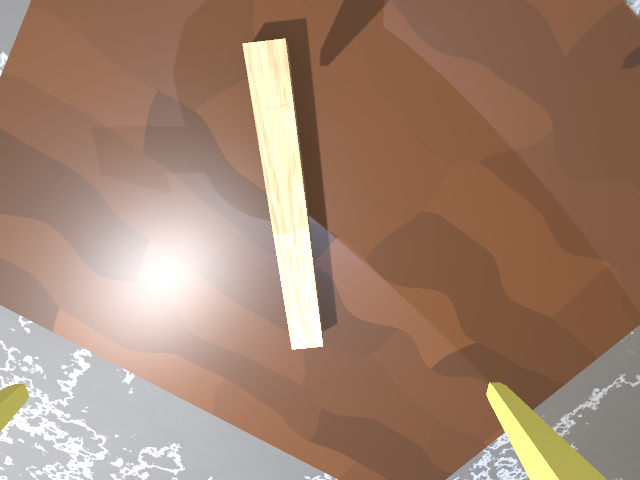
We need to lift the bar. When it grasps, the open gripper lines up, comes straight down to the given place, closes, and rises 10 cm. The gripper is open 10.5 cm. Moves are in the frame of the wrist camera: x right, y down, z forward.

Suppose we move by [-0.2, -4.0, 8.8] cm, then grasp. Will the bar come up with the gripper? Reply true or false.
false

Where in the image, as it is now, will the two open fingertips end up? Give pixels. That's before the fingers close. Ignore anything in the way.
[176, 226] and [398, 227]

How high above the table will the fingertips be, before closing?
1.8 cm

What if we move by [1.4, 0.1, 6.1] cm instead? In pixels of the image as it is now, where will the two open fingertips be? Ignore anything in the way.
[187, 327] and [450, 327]

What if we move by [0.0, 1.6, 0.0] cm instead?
[27, 459] and [487, 456]

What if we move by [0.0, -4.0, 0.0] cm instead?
[27, 214] and [487, 216]
